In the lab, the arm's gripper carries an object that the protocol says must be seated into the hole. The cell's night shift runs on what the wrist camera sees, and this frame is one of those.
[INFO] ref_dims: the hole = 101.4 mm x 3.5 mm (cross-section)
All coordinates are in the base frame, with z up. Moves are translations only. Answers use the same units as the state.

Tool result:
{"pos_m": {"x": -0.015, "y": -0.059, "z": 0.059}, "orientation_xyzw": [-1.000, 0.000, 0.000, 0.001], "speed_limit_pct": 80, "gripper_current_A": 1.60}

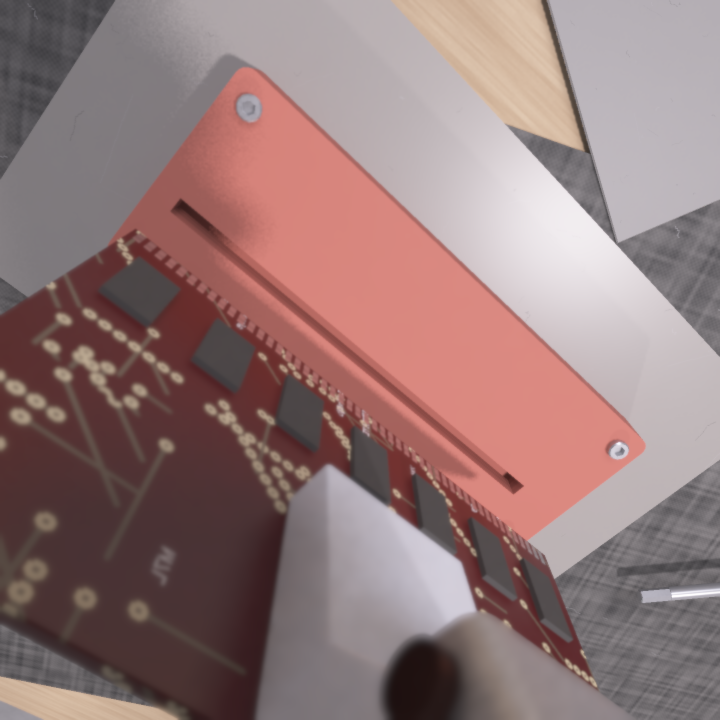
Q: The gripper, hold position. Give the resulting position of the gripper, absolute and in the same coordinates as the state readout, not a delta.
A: {"x": -0.015, "y": -0.059, "z": 0.059}

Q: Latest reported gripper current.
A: 1.60 A
